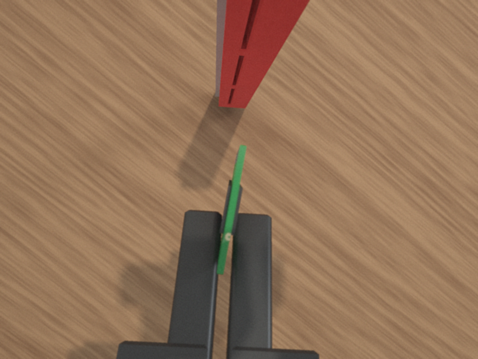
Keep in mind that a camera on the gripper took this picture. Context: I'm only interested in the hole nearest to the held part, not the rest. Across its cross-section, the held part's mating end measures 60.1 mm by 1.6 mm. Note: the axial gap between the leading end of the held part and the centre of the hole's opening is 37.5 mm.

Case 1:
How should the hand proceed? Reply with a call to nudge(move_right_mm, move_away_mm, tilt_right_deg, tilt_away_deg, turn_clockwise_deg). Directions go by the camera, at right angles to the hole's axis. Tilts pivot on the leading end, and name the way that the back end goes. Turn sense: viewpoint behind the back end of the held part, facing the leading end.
nudge(0.7, -6.7, 7, 1, 3)
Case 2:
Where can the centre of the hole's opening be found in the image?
x=251, y=20
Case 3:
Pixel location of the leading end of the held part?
x=240, y=151
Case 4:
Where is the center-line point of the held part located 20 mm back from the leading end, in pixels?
x=228, y=214
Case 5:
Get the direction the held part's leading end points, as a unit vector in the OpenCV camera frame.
[0.18, -0.98, -0.02]
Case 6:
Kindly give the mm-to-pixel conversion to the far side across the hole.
1.3
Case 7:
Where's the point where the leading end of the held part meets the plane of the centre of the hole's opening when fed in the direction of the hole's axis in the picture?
x=248, y=28
